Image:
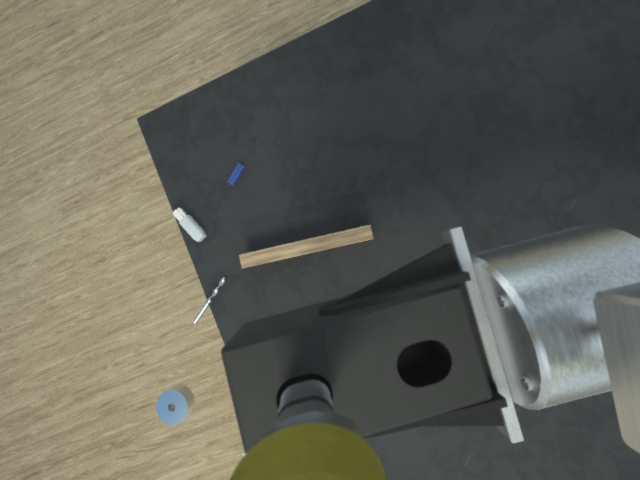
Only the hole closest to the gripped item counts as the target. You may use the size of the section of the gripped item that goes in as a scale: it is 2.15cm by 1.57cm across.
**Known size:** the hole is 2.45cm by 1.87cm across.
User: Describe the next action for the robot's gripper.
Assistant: It's lined up and straight, so guide it straight in.
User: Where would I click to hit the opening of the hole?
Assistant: (304, 397)
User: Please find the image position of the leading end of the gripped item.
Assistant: (305, 399)
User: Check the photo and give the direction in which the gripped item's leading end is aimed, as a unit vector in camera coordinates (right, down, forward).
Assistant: [-0.03, 0.07, 1.00]
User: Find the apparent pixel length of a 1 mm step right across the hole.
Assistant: 2.3
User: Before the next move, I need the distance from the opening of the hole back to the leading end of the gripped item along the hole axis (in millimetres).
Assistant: 2.2 mm
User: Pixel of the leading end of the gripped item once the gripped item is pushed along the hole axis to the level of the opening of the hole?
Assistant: (305, 397)
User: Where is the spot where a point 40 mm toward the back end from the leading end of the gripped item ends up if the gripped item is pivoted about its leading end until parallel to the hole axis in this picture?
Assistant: (305, 465)
